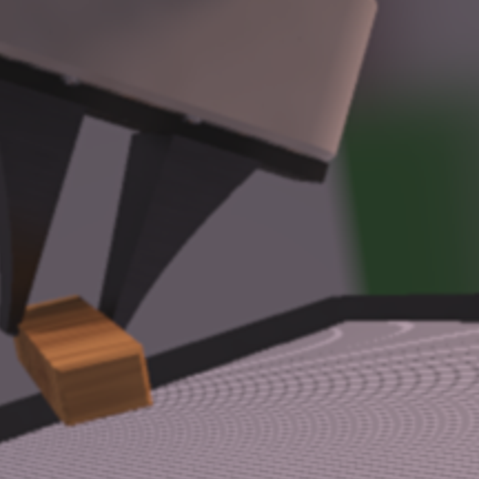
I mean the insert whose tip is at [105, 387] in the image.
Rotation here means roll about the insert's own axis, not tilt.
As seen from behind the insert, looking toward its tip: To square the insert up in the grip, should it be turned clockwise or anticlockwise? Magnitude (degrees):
27° anticlockwise
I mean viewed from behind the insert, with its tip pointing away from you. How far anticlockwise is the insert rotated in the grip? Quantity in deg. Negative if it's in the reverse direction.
-27
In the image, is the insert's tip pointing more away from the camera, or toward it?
toward
